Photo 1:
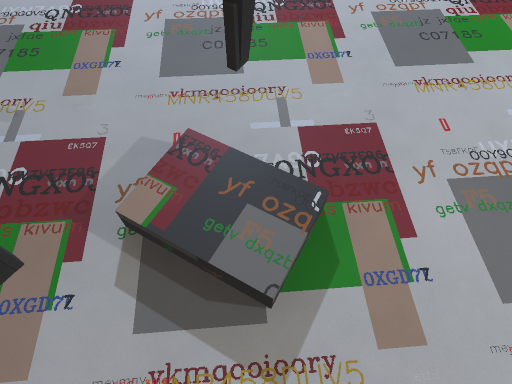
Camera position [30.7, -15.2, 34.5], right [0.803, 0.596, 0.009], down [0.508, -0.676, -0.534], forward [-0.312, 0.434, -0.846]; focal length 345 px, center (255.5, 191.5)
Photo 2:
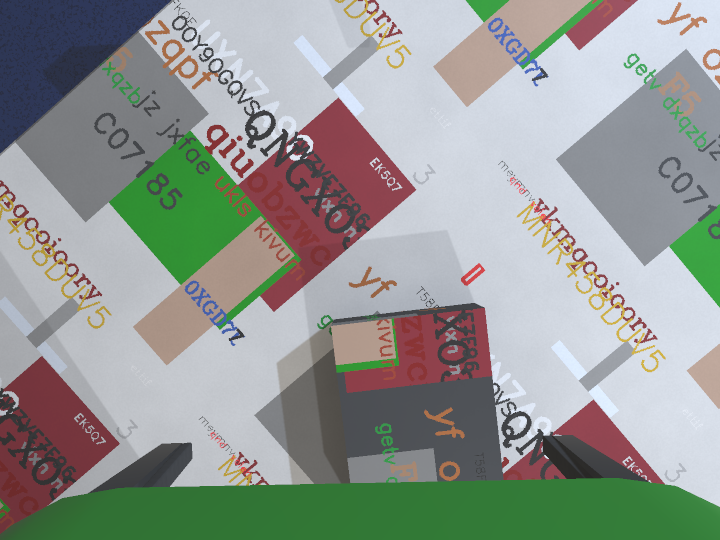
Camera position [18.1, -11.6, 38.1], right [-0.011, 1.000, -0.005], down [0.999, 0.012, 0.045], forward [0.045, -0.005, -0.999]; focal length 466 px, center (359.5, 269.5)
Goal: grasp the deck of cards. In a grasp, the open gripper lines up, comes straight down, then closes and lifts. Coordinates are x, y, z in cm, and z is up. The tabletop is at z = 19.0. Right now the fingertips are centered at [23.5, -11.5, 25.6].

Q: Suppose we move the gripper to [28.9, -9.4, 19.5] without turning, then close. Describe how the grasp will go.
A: A finger catches its edge, and pushes it aside.
